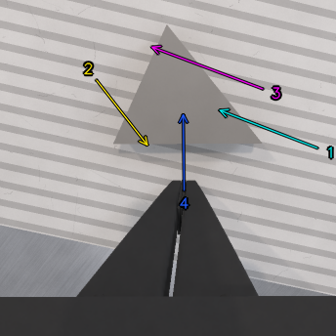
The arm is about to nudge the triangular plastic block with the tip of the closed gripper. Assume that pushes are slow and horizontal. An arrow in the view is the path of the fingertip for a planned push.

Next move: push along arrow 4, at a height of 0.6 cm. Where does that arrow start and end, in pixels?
From (184, 190) to (183, 114)

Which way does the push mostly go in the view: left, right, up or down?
up

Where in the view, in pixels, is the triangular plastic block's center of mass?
(182, 103)

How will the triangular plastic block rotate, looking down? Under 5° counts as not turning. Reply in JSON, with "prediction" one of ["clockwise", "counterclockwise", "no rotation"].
{"prediction": "no rotation"}
